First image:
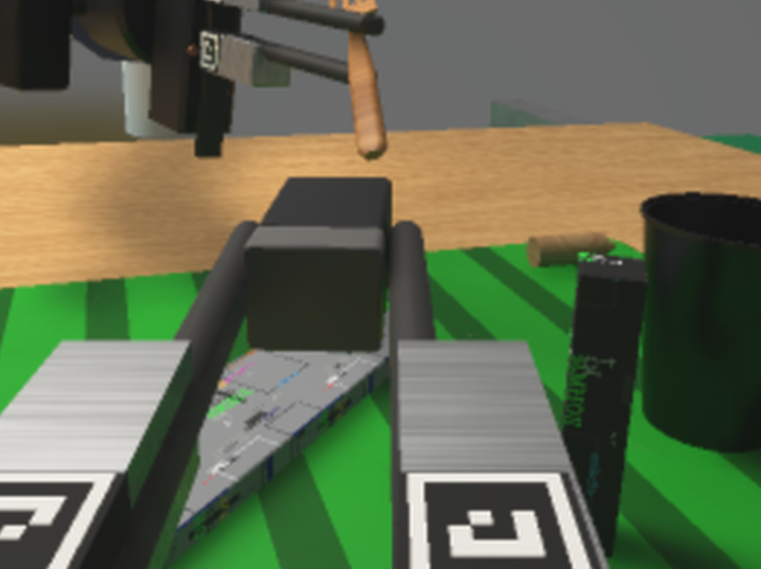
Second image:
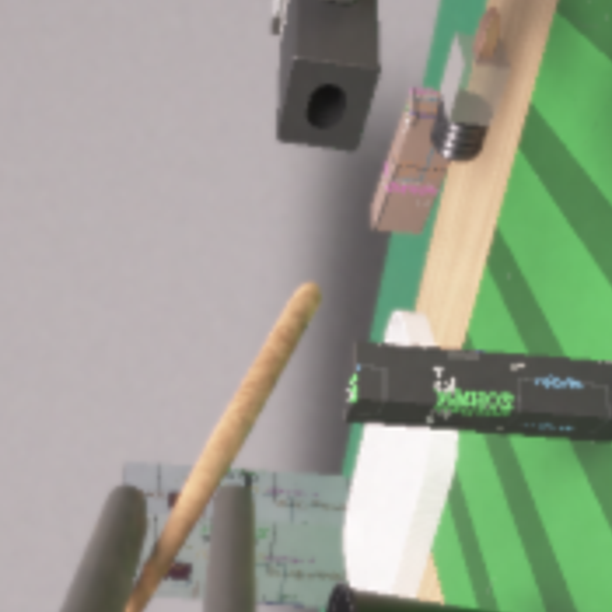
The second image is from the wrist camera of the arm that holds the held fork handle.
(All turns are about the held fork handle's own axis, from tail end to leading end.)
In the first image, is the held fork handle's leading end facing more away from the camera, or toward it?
Toward

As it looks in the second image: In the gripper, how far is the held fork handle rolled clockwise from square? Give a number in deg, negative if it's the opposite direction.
27

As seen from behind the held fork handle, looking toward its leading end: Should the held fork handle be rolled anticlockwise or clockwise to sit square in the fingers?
Anticlockwise
